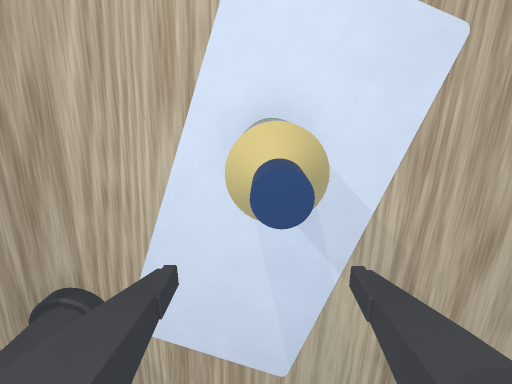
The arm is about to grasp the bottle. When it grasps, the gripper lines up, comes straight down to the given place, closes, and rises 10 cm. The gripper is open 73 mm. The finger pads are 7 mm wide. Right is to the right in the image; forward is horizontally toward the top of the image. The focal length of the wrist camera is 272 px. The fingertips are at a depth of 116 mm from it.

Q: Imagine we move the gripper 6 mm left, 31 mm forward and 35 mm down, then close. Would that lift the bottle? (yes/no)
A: yes

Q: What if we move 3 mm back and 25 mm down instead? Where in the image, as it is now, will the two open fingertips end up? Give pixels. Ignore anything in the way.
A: [193, 251] and [334, 252]

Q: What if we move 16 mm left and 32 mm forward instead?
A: [131, 204] and [315, 204]

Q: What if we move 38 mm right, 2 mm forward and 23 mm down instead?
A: [266, 246] and [413, 247]

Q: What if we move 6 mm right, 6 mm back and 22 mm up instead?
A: [177, 324] and [383, 326]

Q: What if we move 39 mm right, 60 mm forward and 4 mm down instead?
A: [272, 131] and [468, 129]

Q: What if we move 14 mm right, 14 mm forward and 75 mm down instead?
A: [230, 194] and [338, 194]

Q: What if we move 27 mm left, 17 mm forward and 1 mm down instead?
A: [111, 238] and [286, 238]

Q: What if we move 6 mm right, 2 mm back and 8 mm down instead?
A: [196, 267] and [356, 268]
